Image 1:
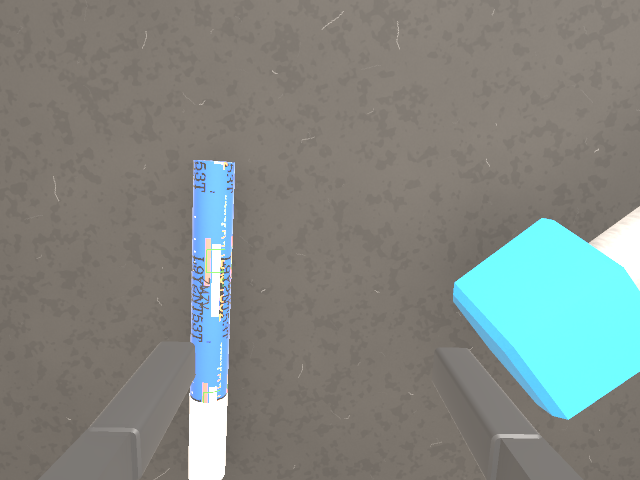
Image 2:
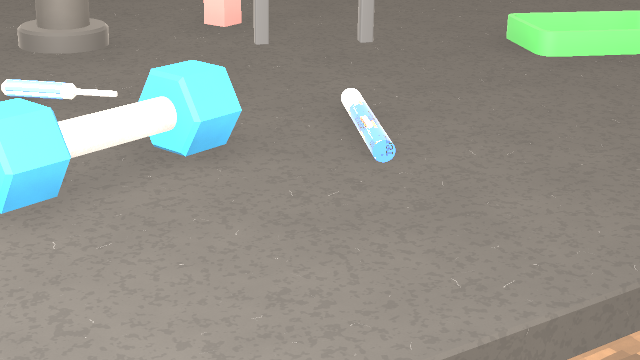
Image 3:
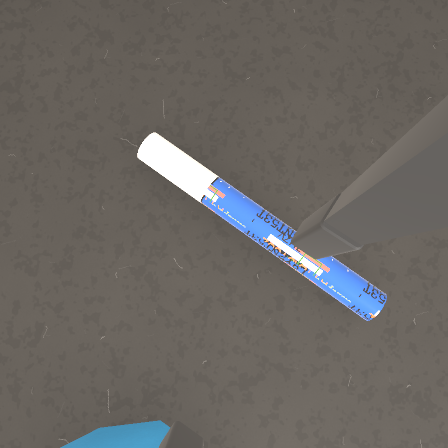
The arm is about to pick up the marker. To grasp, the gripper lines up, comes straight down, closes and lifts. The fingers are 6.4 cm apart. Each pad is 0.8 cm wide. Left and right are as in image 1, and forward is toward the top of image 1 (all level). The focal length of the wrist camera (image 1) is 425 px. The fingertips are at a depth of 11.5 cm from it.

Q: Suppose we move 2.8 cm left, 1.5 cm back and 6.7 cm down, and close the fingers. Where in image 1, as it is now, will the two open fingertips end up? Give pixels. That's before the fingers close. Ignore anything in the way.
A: (172, 321) and (322, 324)

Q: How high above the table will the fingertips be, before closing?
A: 0.6 cm

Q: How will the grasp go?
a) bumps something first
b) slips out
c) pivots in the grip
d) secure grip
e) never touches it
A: d

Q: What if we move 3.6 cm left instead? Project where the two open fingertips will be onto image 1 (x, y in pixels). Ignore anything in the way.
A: (61, 361) and (301, 366)

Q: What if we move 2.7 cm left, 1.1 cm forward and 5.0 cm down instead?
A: (156, 272) and (325, 277)
